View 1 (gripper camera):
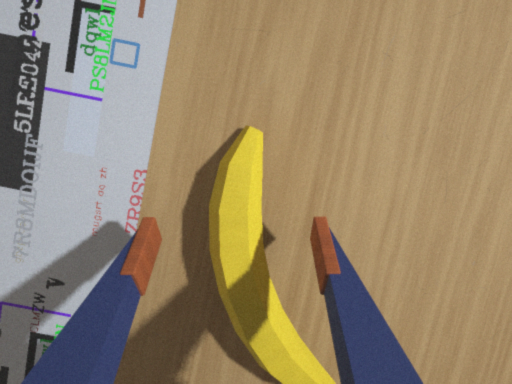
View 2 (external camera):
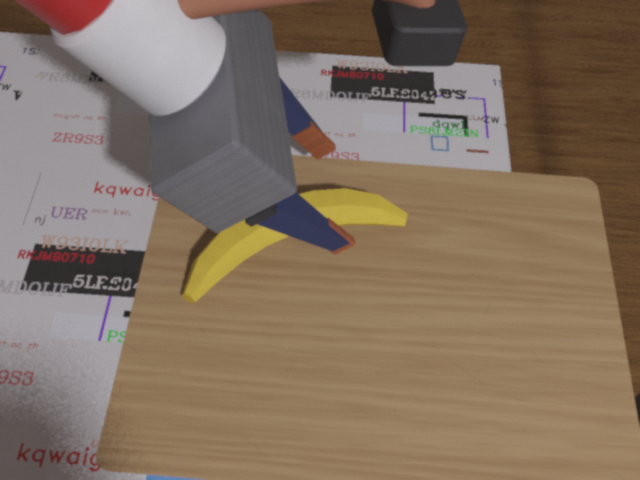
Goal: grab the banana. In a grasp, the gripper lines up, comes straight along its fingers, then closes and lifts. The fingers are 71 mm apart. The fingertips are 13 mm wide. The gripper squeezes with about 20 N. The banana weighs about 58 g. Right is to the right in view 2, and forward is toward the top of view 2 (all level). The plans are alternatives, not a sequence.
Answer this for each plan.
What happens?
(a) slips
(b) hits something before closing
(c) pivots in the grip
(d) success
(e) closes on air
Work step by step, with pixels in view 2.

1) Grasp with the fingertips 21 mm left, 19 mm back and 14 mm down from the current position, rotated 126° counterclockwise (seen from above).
Open fingertips: (260, 264) and (340, 202)
Their height above the table: 11 mm
Way in: a finger hits the banana at (360, 206).
Answer: b

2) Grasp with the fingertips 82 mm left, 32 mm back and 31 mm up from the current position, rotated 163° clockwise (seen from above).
Open fingertips: (177, 162) and (220, 252)
Their height above the table: 56 mm
Way in: clear.
Between the pads: nothing. They close 50 mm to the side of it.
Answer: e

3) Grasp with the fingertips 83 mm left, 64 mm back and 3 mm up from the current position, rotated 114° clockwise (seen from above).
Open fingertips: (139, 262) and (252, 292)
Their height above the table: 28 mm
Way in: clear.
Between the pads: nothing. They close 11 mm to the side of it.
Answer: e

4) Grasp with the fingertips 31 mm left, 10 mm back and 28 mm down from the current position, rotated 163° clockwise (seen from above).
Open fingertips: (265, 194) and (308, 274)
Their height above the table: -3 mm
Way in: a finger hits the table at (326, 273).
Answer: b

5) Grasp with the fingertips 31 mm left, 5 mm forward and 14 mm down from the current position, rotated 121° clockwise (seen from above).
Open fingertips: (239, 184) and (336, 220)
Their height above the table: 11 mm
Way in: a finger hits the banana at (348, 193).
Answer: b
